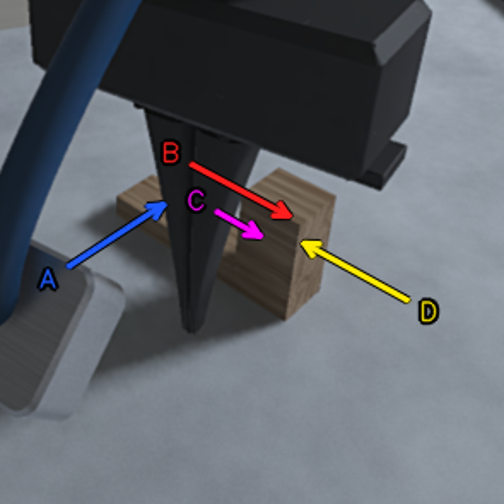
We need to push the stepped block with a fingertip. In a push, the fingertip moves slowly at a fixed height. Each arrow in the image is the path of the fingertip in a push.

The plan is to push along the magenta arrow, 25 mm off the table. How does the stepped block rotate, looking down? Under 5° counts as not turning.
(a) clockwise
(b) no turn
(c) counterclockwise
b
